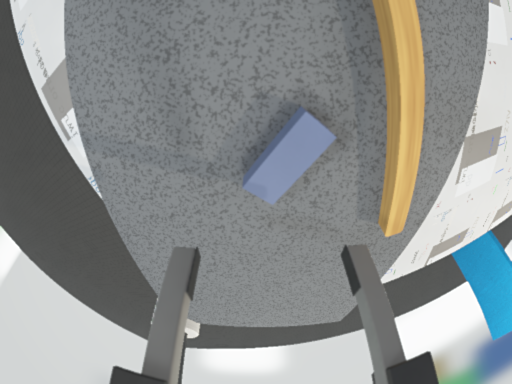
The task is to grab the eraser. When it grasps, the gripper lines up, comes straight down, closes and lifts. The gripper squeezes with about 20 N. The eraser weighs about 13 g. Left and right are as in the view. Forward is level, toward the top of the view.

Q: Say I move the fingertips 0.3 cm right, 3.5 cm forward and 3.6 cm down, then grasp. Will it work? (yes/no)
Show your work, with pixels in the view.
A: Open fingertips: (207, 164) and (343, 166)
Their height above the table: 0.8 cm
Way in: clear.
The fingers overlap it by 0.5 cm from their tips.
Width at the pads: 3.0 cm
Once gripped, the pads press on it about 10° from head-on.
Weight: about 13 g
Center of mass: (286, 158), 0.4 cm horizontally from the middle of where it's gripped
The pads can hold that.
Answer: yes

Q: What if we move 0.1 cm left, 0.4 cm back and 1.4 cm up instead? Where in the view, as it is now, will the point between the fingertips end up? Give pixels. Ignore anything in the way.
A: (272, 277)

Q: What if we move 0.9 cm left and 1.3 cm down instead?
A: (256, 236)
